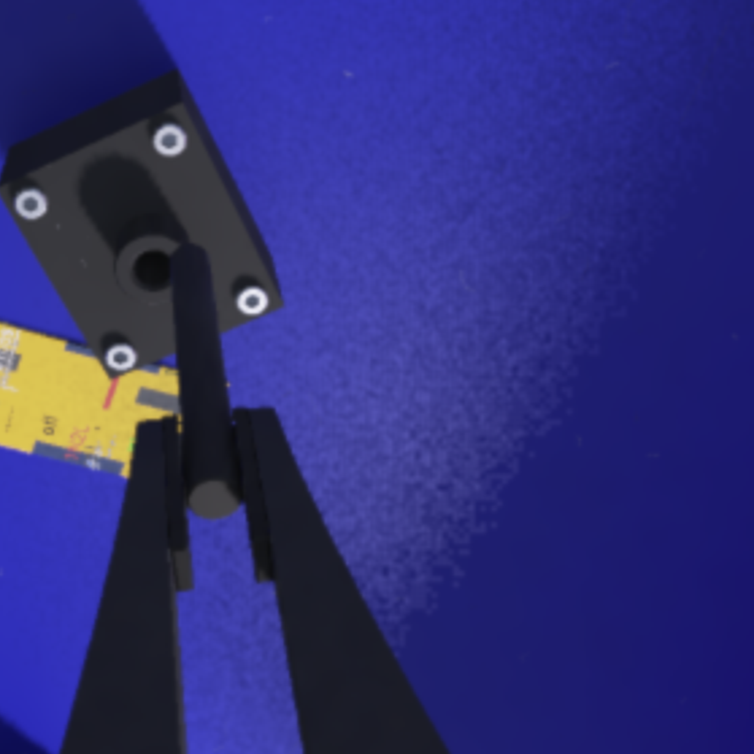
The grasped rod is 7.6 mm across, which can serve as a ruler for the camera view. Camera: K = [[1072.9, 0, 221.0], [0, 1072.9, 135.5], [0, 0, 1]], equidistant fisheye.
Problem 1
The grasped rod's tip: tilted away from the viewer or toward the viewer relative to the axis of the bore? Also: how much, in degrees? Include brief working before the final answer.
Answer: Tip at [189, 260]
50 mm back along its center line: [204, 407]
If it were straight, that would be at [203, 411]
The difference has a component of 3.7 px toward the viewer
At about 5.47 px/mm, that's 3.7 / 5.47 = 0.7 mm
Its back end leans asin(0.7 / 50) = 1° that way, so its tip points away from the viewer
Answer: 1° away
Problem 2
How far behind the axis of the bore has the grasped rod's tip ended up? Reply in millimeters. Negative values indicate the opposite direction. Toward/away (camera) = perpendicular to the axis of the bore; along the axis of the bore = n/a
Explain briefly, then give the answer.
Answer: Tip at [189, 260], bore at [153, 269]
Gap along the axis ≈ 11.0 mm
Pushed straight in, it lands at [187, 235]
Its miss has a component of 32.5 px toward the viewer
Scale that way ≈ 4.46 px/mm
Offset = 32.5 / 4.46 = 7.3 mm
Answer: -7.3
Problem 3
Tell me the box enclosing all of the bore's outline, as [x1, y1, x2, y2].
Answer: [133, 251, 173, 287]
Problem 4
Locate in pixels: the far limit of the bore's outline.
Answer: [154, 287]
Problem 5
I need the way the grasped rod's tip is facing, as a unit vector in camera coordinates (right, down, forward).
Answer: [-0.07, -0.33, 0.94]
